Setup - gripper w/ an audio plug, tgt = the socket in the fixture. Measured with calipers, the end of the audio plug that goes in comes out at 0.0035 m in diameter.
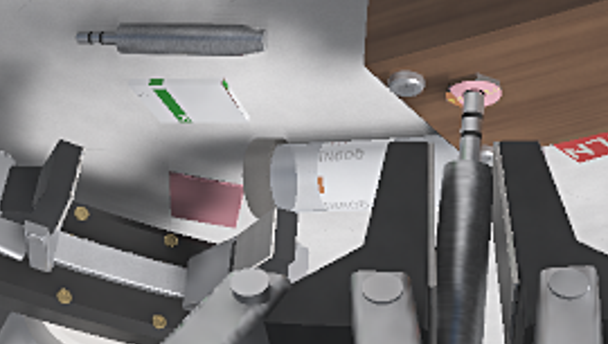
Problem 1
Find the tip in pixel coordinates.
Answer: (474, 94)
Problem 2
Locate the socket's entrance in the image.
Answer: (473, 94)
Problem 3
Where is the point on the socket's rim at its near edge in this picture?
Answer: (473, 88)
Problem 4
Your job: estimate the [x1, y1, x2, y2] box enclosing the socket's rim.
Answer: [461, 88, 485, 100]
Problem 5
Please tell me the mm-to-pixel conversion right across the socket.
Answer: 5.7
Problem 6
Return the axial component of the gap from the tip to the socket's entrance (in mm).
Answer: 3 mm
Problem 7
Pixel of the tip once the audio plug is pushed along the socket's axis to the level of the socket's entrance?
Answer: (473, 78)
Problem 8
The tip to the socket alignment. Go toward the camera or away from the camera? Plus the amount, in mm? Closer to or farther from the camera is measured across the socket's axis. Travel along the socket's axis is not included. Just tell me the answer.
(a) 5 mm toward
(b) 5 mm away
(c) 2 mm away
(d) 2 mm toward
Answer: b
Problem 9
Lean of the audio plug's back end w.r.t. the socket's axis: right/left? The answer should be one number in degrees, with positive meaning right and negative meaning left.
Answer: -5.5
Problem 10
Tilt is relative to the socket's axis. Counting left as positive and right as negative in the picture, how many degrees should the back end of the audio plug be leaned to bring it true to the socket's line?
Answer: -5.5°
